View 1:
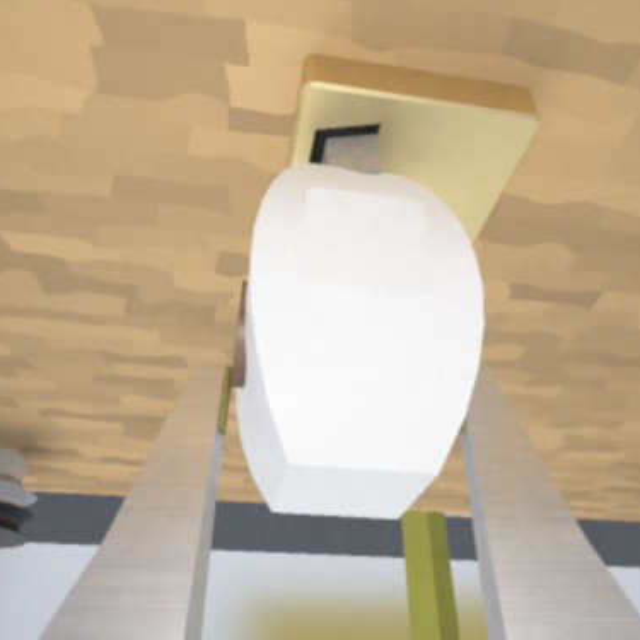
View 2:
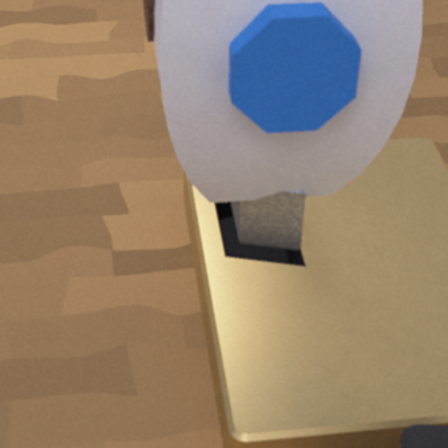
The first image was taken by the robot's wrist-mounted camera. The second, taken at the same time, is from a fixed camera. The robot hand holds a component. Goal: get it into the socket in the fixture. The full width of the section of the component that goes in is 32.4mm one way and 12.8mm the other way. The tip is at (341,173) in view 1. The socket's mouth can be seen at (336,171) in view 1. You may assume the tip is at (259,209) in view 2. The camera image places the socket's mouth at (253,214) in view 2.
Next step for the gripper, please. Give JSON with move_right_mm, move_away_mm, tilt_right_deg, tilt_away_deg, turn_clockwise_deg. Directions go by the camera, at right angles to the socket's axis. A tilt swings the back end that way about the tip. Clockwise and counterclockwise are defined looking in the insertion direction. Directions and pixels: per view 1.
{"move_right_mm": -1.4, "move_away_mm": 0.3, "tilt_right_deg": 0, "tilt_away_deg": 0, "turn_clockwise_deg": 0}
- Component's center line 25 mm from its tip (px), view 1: (342,239)
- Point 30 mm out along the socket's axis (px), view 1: (337,253)
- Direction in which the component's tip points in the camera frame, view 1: [0.00, -0.74, 0.67]
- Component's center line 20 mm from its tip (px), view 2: (263,133)
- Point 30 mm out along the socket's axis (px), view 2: (259,99)
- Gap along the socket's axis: 1 mm
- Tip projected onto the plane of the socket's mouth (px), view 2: (259,212)
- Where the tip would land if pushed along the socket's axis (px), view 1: (341,170)
